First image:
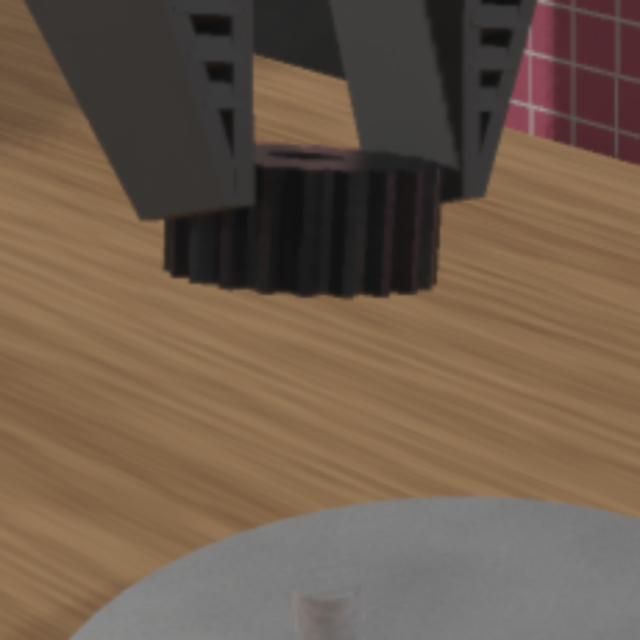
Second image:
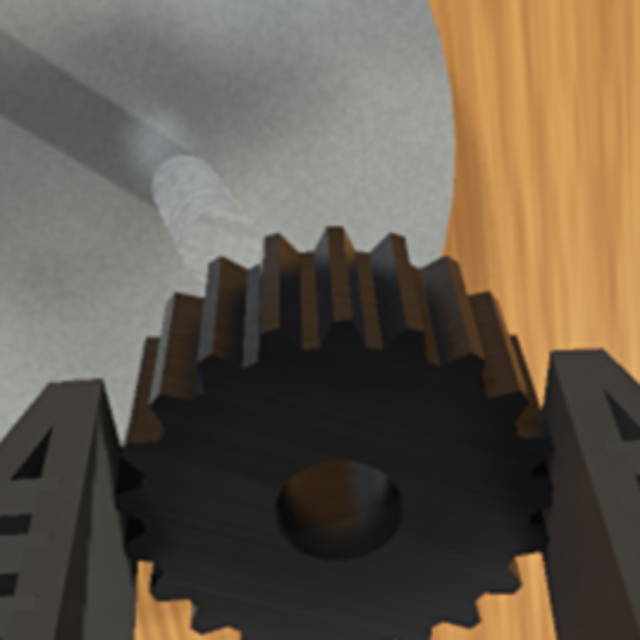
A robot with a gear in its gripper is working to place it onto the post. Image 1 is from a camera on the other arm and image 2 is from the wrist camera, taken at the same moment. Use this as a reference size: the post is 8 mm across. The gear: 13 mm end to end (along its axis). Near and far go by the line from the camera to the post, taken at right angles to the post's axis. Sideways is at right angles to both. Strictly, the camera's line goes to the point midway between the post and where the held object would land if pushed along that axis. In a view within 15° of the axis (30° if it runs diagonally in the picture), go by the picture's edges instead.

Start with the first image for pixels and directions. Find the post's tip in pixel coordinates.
[327, 581]
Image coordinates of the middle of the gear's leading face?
[300, 276]
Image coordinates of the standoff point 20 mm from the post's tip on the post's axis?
[318, 427]
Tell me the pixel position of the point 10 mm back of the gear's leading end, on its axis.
[305, 181]
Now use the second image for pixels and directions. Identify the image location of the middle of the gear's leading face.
[332, 402]
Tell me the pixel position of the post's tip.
[221, 248]
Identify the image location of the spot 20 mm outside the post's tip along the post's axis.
[263, 317]
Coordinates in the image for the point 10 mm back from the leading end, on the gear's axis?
[337, 486]
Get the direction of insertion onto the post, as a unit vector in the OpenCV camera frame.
[-0.28, -0.41, 0.87]
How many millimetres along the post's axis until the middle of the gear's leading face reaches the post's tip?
38 mm
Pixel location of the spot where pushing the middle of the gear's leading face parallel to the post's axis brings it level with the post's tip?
[232, 246]
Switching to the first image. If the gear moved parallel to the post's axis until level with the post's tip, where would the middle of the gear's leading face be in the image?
[319, 585]
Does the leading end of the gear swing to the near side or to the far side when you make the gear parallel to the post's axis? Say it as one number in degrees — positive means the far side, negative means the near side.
15
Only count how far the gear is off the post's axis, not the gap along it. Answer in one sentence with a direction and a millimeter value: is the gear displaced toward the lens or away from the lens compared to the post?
It is displaced 1 mm toward the lens.
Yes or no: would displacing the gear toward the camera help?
No
